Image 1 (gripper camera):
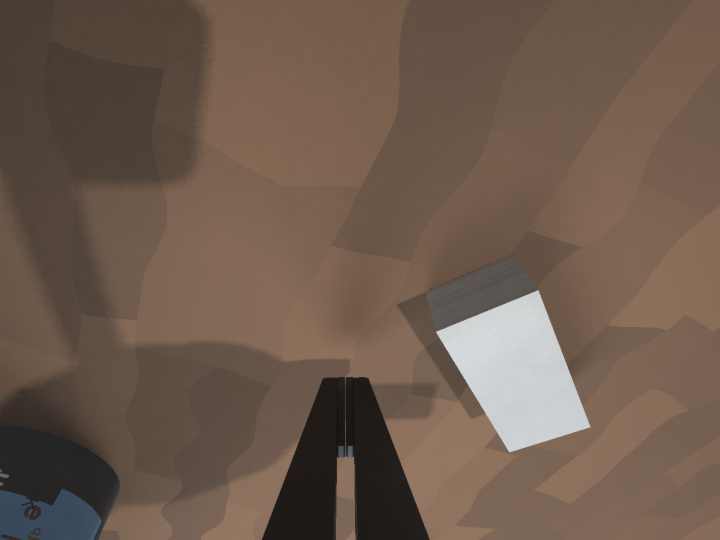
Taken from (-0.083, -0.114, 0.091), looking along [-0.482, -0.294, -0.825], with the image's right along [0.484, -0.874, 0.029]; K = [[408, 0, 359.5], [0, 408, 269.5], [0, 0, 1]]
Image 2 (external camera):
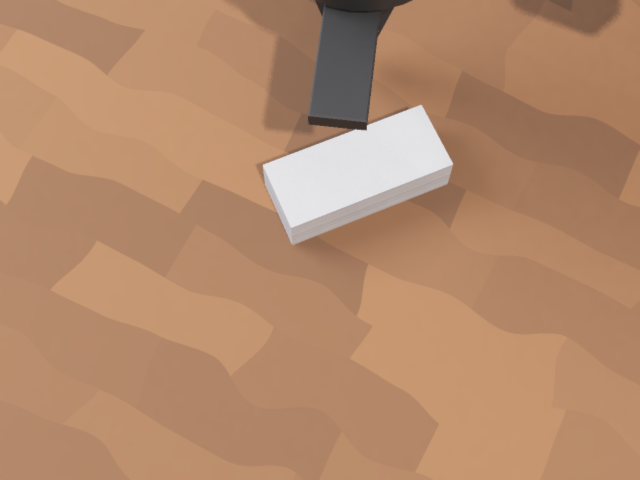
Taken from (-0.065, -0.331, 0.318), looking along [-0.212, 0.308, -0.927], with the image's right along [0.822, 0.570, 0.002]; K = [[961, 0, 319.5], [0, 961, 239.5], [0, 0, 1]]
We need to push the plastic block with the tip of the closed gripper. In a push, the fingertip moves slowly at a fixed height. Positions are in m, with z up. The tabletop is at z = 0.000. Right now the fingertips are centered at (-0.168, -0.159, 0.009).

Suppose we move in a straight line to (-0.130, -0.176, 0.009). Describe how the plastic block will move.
It slides, and turns clockwise by about 25° (seen from above).

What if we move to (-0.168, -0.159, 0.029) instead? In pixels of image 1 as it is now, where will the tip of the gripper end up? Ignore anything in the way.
(345, 444)

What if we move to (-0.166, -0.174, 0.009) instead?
(391, 392)

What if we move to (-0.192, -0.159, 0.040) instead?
(304, 529)

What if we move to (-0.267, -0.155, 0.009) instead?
(224, 523)

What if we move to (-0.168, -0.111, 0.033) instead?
(149, 399)
